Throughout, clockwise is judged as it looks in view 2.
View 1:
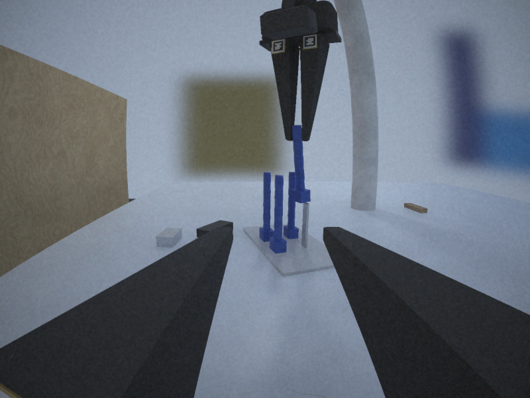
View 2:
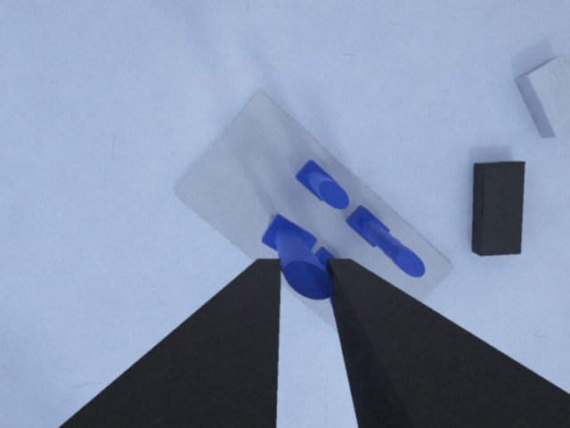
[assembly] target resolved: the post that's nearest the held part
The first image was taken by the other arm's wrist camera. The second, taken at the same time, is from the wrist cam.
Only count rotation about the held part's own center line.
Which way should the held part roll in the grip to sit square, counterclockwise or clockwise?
counterclockwise
